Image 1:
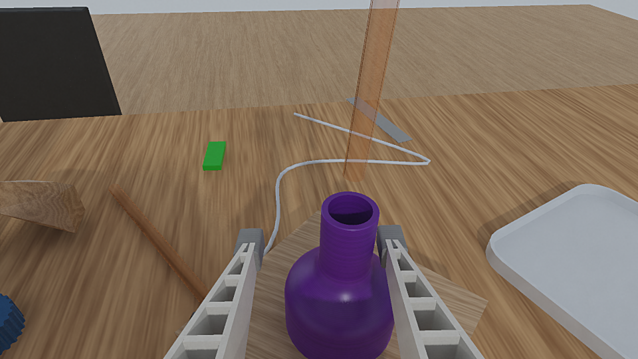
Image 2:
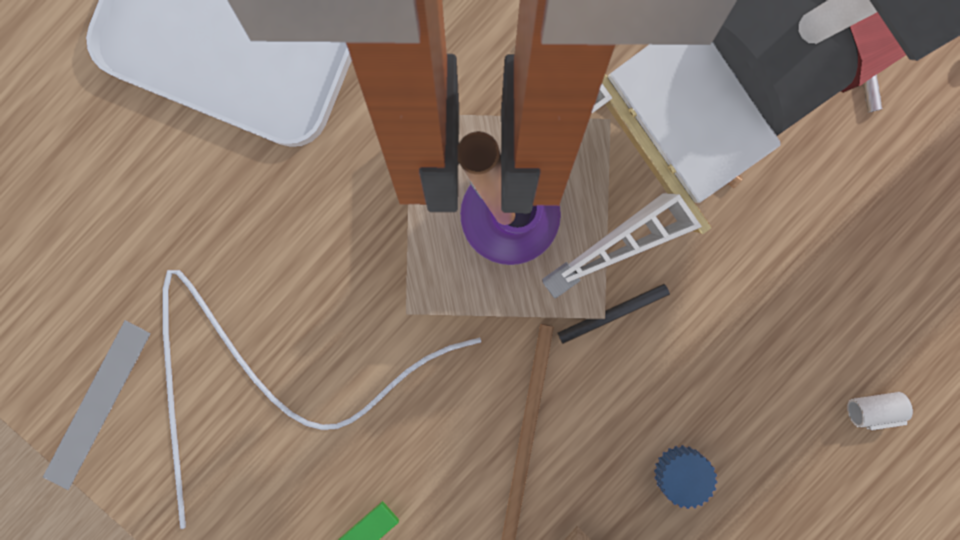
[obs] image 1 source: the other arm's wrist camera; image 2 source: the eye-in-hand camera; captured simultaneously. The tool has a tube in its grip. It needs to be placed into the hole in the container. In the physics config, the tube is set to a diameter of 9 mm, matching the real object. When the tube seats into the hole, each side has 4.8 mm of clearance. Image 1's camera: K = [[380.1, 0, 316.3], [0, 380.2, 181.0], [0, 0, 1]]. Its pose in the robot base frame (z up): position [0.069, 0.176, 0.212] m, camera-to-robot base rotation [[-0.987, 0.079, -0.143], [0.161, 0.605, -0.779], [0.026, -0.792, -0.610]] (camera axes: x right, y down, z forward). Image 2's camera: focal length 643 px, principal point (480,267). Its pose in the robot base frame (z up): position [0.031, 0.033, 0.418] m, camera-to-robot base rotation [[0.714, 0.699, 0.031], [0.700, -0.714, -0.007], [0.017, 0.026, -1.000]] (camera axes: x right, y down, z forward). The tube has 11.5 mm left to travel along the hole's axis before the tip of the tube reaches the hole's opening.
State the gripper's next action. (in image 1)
Swing the tube's rear end 3.6° to the left and 3.9° toward the viewer, pivoting on its leading end. Shift the tube 7.7 mm toward the viewer. Then slide it straight in.
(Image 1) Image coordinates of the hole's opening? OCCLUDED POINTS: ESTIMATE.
(350,209)
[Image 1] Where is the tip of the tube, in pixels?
(353,175)
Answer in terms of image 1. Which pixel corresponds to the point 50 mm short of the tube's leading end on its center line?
(376,51)
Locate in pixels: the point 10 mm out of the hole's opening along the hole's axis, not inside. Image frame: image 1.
(352,190)
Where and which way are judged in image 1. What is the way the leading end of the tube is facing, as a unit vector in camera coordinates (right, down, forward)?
[-0.10, 0.82, 0.56]
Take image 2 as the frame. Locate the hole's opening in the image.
(517,208)
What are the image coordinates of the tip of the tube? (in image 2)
(505,215)
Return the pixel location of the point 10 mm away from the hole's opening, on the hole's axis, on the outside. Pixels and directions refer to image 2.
(519,207)
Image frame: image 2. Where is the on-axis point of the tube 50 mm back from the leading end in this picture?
(500,205)
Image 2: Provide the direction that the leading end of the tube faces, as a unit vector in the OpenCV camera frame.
[0.07, 0.00, 1.00]
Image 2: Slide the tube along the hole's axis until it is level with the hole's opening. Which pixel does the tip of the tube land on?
(503,216)
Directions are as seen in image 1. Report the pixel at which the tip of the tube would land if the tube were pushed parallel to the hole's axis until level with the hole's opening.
(351,197)
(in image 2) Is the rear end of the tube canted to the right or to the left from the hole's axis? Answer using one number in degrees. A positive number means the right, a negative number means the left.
-5.1
